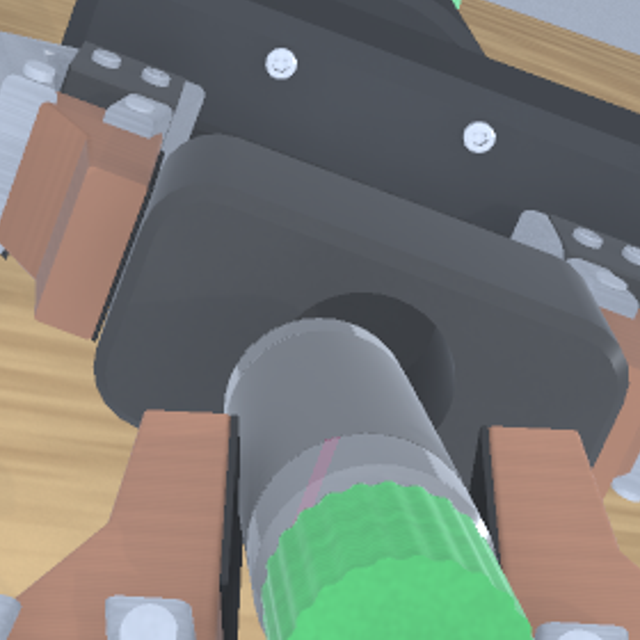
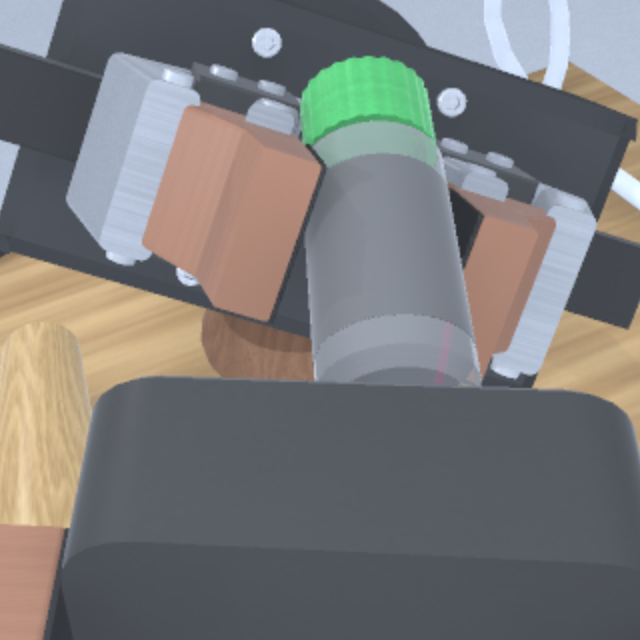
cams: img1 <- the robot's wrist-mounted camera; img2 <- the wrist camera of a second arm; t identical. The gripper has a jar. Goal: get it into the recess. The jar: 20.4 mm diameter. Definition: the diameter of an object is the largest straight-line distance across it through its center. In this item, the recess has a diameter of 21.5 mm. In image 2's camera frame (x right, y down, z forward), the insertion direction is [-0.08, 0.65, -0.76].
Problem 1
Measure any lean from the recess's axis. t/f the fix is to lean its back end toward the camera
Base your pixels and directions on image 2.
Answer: false

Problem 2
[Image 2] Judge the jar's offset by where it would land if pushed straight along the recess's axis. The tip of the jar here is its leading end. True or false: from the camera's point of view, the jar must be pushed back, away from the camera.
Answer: False

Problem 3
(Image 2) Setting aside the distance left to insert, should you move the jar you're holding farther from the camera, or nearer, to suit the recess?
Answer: Nearer

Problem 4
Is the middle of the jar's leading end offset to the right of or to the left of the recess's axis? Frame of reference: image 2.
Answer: Right
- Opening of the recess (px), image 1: (362, 378)
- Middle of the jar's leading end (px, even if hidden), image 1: (314, 401)
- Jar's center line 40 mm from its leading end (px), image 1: (378, 590)
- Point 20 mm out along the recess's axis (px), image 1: (372, 466)
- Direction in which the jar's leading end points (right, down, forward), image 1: [-0.03, -0.11, 0.99]
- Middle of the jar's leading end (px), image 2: (399, 404)
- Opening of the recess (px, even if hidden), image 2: (352, 460)
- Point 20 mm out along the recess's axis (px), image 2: (351, 332)
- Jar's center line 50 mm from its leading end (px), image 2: (365, 116)
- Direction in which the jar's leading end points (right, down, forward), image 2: [0.00, 0.74, -0.67]
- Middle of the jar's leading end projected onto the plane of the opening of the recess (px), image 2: (402, 465)
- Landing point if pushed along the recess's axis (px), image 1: (313, 365)
